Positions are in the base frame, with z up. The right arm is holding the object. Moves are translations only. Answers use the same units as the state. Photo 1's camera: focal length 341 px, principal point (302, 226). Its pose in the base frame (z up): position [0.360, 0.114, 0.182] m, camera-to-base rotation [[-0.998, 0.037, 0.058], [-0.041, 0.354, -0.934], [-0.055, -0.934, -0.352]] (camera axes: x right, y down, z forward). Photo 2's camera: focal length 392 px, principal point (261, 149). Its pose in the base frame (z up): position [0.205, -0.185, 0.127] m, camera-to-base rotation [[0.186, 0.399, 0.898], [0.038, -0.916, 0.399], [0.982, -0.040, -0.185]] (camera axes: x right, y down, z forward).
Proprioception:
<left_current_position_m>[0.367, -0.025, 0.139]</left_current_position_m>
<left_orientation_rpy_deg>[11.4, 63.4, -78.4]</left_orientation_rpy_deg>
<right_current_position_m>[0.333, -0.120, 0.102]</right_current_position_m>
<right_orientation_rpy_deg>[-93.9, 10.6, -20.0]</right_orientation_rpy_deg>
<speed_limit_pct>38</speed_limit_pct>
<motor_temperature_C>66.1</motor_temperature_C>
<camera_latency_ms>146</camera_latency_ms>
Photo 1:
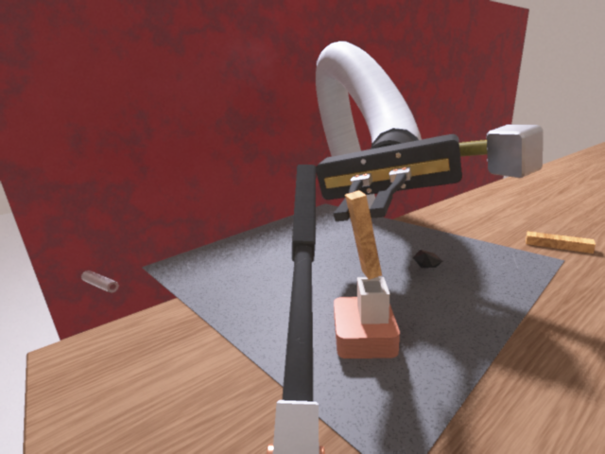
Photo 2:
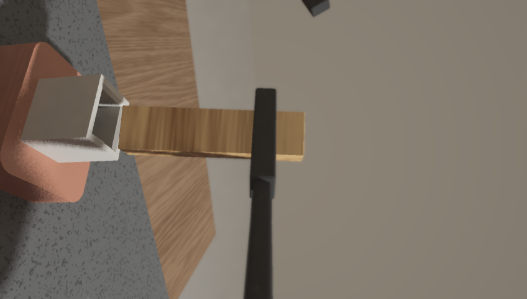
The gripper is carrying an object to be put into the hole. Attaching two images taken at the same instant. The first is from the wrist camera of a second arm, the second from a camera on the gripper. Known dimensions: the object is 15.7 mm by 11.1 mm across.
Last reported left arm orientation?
[11.4, 63.4, -78.4]
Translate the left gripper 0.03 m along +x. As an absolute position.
[0.397, -0.025, 0.139]
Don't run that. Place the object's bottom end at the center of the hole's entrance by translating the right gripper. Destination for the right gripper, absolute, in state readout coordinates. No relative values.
[0.333, -0.114, 0.095]
